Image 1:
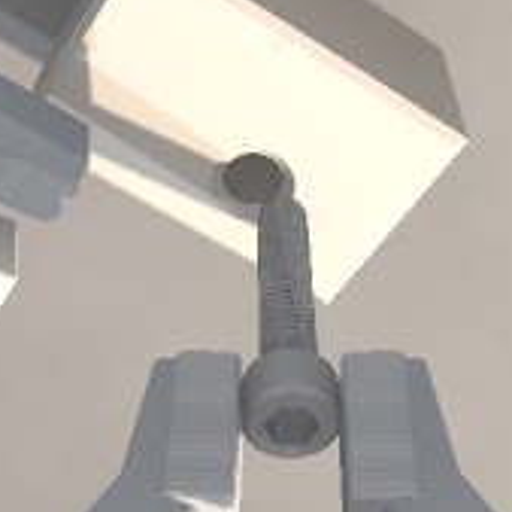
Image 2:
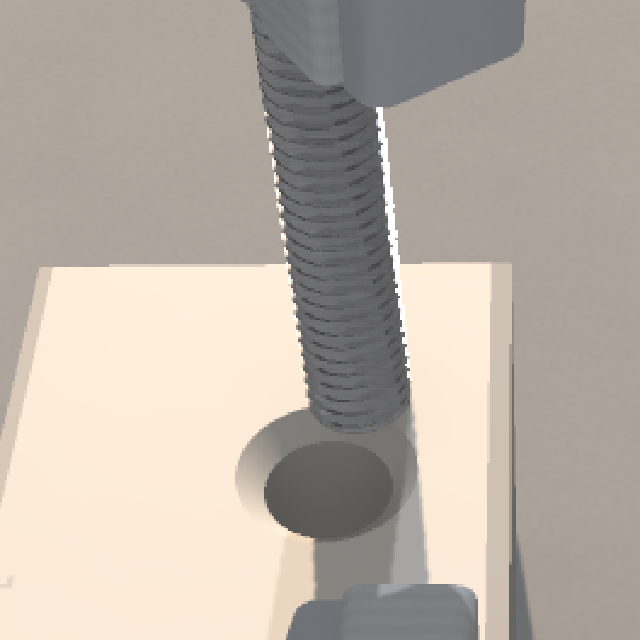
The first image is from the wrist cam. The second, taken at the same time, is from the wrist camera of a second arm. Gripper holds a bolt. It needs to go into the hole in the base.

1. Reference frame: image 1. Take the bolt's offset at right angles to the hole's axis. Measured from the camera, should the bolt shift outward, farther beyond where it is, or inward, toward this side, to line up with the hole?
Inward
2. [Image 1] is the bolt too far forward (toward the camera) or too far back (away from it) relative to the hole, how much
too far back, 5 mm
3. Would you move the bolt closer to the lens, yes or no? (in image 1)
Yes
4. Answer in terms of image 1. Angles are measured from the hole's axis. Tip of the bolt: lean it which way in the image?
Right
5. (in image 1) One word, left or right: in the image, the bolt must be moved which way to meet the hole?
left
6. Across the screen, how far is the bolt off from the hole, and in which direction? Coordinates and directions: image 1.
5 mm to the right
